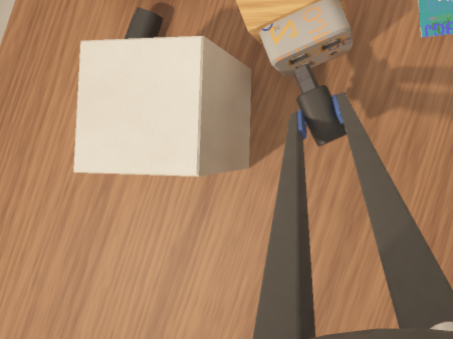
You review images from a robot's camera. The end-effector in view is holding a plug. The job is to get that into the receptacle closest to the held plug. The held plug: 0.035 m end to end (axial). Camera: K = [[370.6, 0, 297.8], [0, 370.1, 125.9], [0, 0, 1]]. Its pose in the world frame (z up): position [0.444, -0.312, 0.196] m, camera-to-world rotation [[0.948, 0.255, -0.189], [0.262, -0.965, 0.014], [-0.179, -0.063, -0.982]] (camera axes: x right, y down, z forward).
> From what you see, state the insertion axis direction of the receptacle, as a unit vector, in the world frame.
[-0.61, 0.80, 0.00]

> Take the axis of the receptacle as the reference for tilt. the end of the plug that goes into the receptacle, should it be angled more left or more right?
right

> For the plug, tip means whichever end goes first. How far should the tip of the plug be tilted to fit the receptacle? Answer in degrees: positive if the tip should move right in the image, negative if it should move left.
+2°

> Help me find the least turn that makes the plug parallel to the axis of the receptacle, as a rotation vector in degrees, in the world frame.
[-1, -1, -2]

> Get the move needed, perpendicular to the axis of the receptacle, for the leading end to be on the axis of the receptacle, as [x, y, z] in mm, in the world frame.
[0.6, 0.5, -0.1]
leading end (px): x=300, y=68
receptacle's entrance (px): x=298, y=58
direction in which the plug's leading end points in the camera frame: [-0.40, -0.91, 0.11]
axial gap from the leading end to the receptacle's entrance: 4.5 mm
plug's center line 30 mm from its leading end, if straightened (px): x=325, y=130
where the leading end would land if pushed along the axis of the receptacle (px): x=297, y=59
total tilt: 2°
